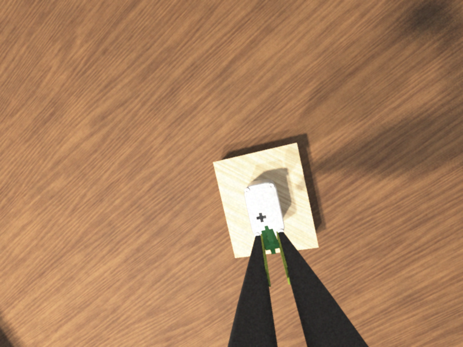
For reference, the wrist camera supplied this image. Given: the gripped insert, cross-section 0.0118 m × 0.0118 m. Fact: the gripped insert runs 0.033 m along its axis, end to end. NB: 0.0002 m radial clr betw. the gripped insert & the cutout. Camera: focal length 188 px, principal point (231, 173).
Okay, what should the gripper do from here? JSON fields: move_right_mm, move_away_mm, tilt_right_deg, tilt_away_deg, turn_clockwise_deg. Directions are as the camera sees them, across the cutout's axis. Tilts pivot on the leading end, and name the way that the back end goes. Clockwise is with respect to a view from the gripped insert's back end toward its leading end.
{"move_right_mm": -6.6, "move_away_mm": -0.2, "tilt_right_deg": -7, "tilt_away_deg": -1, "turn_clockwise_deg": -1}

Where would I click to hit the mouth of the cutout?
(261, 217)

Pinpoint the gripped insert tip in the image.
(267, 231)

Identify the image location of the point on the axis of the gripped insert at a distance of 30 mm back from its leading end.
(272, 245)

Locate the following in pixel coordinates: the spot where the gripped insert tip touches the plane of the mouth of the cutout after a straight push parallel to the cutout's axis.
(266, 218)
